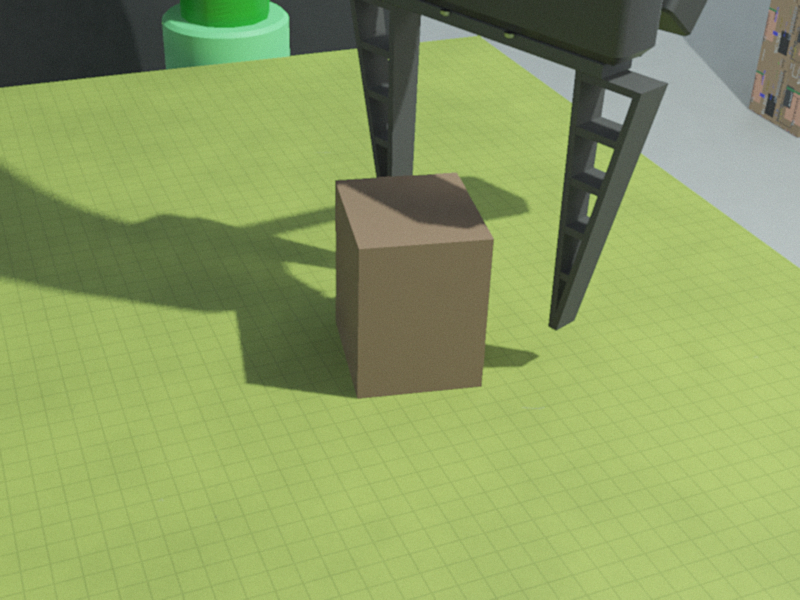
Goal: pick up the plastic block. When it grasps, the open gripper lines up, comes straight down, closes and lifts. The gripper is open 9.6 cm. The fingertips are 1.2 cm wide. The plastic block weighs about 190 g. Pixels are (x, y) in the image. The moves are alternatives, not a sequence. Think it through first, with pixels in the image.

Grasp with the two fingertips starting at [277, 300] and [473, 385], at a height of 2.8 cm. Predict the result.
Way in: clear.
The fingers overlap it by 4.1 cm from their tips.
They meet a corner or a slope.
That's too steep for friction to hold.
Answer: It slips out as the fingers close.

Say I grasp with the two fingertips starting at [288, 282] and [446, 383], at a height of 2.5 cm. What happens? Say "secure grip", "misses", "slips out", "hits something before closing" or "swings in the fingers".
Way in: clear.
The fingers overlap it by 4.4 cm from their tips.
They meet a corner or a slope.
That's too steep for friction to hold.
Answer: slips out

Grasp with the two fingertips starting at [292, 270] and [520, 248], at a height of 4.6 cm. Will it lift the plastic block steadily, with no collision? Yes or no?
Way in: clear.
The fingers overlap it by 2.3 cm from their tips.
Width at the pads: 5.2 cm
Once gripped, the pads press on it head-on.
Weight: about 190 g
Center of mass: [408, 283], 0.1 cm horizontally from the middle of where it's gripped
The pads can hold that.
Answer: Yes

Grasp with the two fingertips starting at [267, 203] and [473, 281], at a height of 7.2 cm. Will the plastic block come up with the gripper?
Way in: clear.
Between the pads: nothing. They close 0.2 cm short of it.
Answer: No.

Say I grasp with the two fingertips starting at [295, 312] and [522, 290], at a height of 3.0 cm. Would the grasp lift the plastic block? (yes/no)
Way in: clear.
The fingers overlap it by 4.0 cm from their tips.
Width at the pads: 5.1 cm
Once gripped, the pads press on it head-on.
Weight: about 190 g
Center of mass: [408, 283], 0.6 cm horizontally from the middle of where it's gripped
The pads can hold that.
Answer: yes
